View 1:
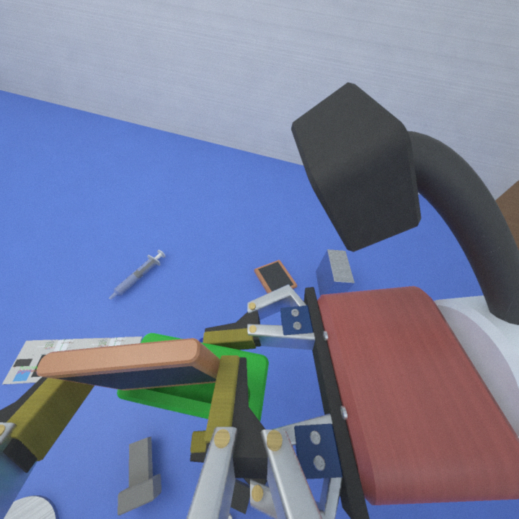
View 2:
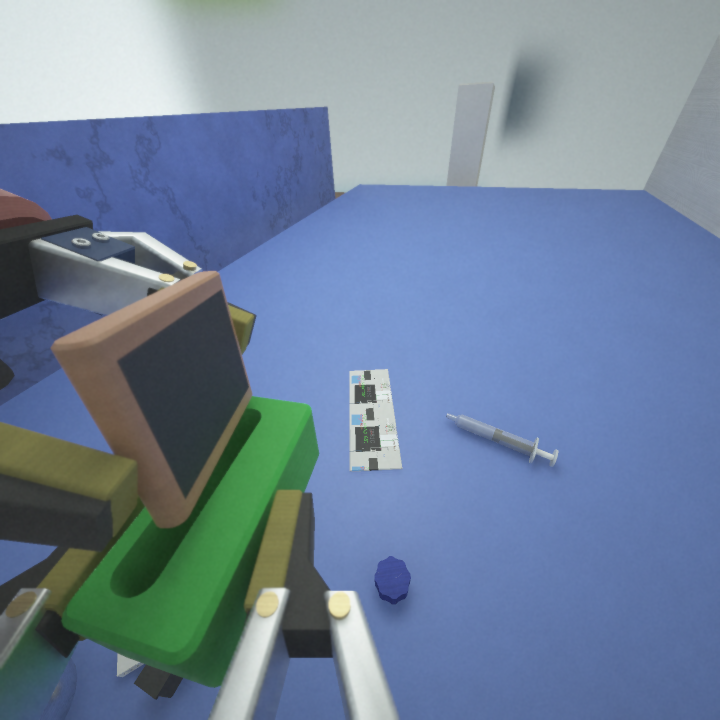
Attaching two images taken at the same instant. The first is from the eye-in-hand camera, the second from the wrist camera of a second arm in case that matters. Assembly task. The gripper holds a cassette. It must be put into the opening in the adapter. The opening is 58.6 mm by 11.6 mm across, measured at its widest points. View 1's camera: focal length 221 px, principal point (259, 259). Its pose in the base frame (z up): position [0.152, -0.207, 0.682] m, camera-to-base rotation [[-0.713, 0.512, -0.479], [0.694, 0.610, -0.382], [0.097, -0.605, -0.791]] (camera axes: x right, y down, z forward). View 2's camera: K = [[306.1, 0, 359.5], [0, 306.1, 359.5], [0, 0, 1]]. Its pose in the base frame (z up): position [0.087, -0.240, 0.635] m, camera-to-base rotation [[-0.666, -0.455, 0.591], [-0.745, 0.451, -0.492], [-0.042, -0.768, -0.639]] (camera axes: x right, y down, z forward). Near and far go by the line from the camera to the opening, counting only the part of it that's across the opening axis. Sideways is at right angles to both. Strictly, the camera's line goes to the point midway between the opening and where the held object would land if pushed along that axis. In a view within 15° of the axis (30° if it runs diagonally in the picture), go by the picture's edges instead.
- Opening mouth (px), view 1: (193, 385)
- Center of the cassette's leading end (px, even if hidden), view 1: (175, 377)
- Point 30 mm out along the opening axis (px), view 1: (178, 373)
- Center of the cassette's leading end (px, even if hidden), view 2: (216, 443)
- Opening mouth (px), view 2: (202, 478)
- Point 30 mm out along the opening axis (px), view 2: (160, 406)
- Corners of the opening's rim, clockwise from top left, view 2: (237, 406), (266, 411), (142, 602), (99, 589)
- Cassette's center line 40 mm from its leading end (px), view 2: (169, 320)
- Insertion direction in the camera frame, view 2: [0.03, 0.81, 0.59]
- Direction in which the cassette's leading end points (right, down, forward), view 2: [0.06, 0.88, 0.47]
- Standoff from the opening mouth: 6.0 mm
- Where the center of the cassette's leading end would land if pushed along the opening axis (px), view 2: (222, 456)
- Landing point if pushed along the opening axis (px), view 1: (178, 379)

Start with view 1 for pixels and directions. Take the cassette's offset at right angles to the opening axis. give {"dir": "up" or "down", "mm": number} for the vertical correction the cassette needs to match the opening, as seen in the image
{"dir": "down", "mm": 2.6}

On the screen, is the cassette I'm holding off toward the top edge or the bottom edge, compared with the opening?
top

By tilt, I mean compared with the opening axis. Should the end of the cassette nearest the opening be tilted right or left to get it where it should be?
left

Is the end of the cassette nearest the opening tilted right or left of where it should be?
right

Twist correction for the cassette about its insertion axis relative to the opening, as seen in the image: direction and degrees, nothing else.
clockwise 14°

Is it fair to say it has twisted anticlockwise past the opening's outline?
Yes

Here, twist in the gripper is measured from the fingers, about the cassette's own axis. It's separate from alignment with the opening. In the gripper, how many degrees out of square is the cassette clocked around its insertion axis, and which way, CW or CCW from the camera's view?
5° CCW

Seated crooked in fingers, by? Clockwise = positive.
-5°

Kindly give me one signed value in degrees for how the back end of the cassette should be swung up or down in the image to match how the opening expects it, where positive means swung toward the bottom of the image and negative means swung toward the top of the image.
-2°

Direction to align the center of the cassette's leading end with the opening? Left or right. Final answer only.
Right

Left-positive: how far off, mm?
8.0 mm
